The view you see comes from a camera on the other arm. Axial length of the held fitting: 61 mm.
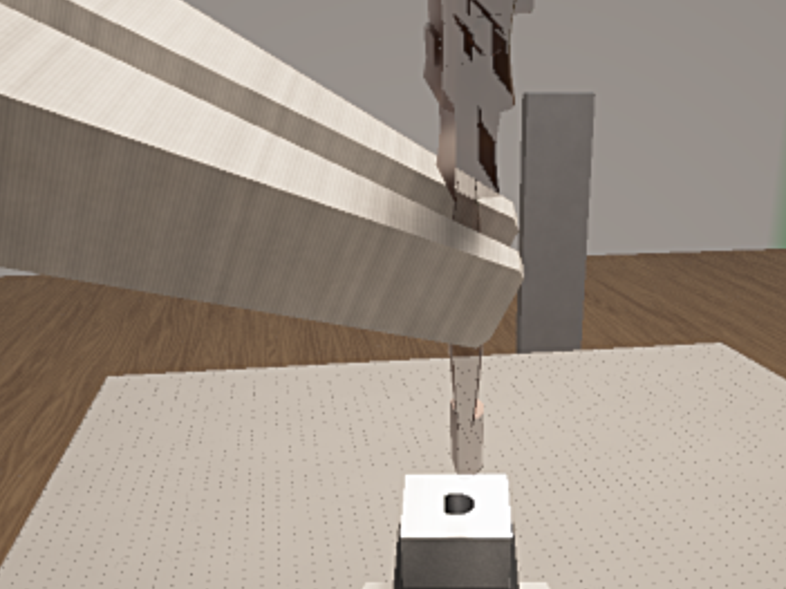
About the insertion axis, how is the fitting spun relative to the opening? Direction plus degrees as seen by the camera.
CCW 13.0°
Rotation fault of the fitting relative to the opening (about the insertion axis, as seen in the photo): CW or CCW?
CCW
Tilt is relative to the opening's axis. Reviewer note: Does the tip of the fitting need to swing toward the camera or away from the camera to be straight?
The tip needs to swing 8.5° toward the camera.
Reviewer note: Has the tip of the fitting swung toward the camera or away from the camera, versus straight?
The tip has swung 8.5° away from the camera.
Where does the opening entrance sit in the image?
[456, 503]
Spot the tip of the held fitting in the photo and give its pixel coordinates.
[464, 470]
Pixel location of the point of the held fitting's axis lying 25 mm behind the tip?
[465, 311]
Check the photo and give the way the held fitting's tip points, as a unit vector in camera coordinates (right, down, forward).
[0.00, 0.75, 0.66]
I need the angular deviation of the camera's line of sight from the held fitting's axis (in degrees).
47.3
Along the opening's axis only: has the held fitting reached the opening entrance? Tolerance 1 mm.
no
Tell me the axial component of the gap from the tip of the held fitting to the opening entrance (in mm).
6
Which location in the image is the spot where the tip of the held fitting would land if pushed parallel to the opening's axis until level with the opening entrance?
[463, 504]
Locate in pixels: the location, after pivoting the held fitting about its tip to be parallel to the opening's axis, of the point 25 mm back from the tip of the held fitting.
[465, 296]
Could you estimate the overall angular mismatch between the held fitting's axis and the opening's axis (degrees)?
8.5
